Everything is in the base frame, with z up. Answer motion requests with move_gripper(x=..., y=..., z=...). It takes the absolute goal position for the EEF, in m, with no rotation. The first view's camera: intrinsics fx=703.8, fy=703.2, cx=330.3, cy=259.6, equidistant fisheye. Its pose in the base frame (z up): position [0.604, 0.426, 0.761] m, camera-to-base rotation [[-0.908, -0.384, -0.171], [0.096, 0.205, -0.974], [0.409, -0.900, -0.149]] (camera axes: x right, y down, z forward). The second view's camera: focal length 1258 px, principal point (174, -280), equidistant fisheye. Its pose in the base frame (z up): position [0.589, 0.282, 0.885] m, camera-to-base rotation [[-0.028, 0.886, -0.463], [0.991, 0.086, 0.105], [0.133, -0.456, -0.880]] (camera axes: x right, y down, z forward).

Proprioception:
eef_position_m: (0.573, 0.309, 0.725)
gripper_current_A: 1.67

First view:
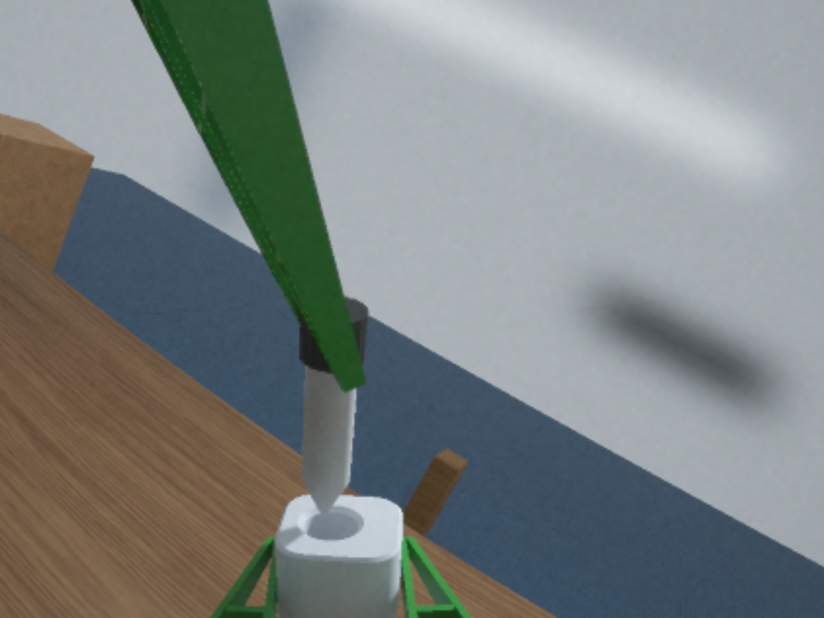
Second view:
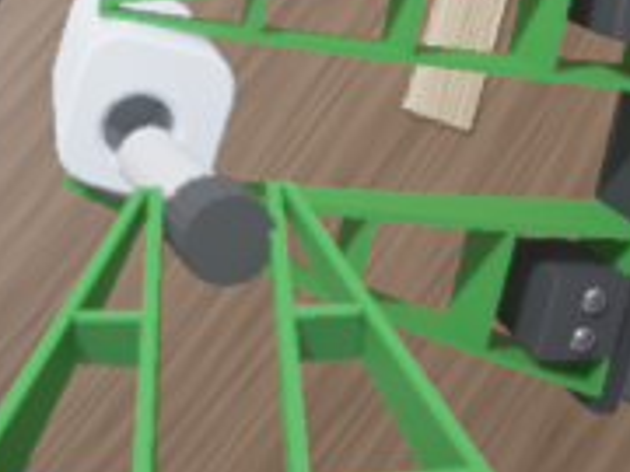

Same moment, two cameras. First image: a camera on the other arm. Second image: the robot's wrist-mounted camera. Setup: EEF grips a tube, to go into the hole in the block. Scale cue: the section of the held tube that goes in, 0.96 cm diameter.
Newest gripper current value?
1.67 A

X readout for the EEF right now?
0.573

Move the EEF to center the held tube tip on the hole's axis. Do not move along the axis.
move_gripper(x=0.572, y=0.310, z=0.726)

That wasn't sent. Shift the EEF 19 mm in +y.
move_gripper(x=0.573, y=0.328, z=0.725)
